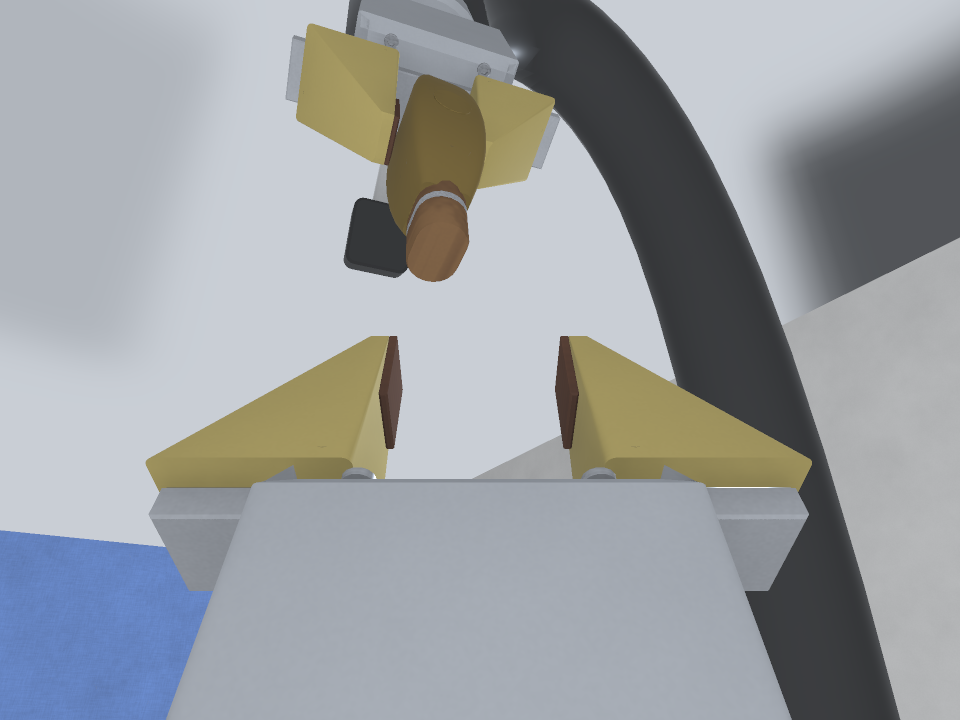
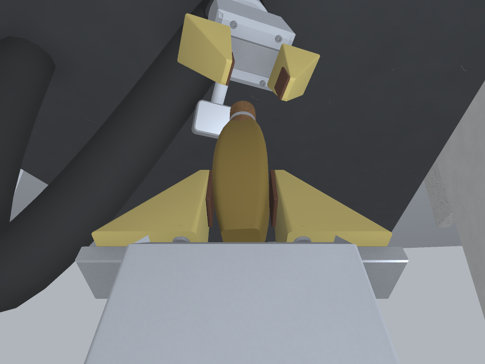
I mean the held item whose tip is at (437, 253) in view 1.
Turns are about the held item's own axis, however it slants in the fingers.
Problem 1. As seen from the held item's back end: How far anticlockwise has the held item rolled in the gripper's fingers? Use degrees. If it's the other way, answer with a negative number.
6

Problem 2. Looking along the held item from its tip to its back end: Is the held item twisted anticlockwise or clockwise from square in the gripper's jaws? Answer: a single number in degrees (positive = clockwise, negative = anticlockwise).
6
